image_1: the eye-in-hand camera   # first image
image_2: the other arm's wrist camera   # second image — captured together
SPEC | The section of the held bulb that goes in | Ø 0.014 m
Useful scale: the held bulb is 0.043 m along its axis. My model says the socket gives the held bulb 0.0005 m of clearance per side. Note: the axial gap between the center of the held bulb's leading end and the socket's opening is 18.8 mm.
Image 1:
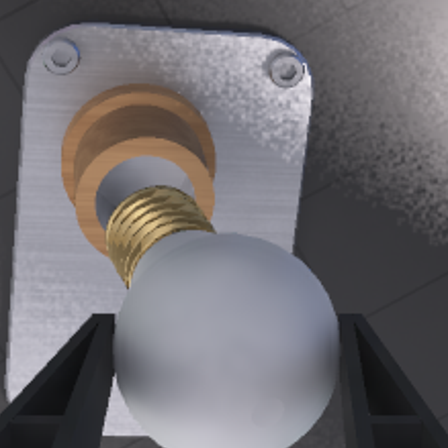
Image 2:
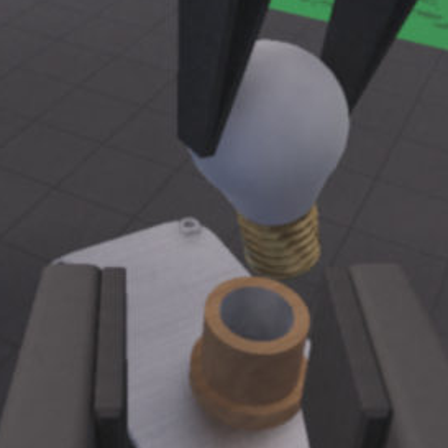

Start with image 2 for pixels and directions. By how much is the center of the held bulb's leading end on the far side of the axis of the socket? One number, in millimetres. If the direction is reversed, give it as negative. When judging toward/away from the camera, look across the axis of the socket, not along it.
-2.7

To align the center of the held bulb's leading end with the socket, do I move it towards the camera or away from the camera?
away

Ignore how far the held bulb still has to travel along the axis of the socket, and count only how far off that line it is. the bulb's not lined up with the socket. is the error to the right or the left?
to the right

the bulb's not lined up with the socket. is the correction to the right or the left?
to the left

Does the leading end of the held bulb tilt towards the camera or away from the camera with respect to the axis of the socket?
away

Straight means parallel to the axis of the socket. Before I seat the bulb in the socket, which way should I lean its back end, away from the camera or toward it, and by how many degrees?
Away from the camera, by 6 degrees.

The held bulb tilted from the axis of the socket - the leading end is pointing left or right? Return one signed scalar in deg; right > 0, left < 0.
+11

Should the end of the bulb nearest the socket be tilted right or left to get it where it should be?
left
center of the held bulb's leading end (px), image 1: (152, 229)
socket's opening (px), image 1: (145, 202)
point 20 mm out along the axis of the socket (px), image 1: (155, 260)
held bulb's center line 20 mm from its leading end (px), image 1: (199, 303)
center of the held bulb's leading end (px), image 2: (282, 253)
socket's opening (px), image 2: (256, 313)
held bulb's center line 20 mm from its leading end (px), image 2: (271, 170)
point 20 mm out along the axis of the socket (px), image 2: (267, 235)
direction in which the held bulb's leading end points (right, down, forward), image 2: [0.20, 0.80, 0.57]
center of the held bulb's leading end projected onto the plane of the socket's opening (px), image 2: (271, 326)
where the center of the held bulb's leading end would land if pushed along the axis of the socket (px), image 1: (143, 176)
